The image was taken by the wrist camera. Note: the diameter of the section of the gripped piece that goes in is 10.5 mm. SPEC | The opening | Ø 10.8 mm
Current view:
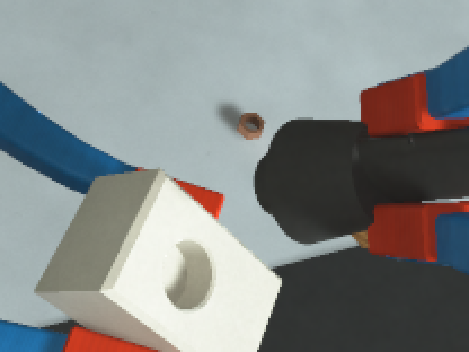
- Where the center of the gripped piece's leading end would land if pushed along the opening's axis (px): (219, 190)
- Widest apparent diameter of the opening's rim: 69 px
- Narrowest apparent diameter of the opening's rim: 49 px
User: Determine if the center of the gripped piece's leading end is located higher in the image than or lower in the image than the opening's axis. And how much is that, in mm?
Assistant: Higher, 13.2 mm
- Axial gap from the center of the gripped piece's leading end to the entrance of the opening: 12.0 mm
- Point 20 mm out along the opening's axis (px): (288, 271)
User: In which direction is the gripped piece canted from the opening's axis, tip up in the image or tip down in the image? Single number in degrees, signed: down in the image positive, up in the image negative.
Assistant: 0
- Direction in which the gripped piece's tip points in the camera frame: [-0.80, 0.13, 0.59]
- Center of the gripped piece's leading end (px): (274, 184)
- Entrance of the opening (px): (190, 274)
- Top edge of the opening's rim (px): (188, 240)
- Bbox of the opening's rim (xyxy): [164, 240, 213, 309]
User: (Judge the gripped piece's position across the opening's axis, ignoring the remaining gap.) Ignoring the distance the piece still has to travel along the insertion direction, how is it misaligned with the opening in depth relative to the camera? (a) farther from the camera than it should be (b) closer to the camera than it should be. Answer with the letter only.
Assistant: a
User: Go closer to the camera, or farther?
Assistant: Closer.
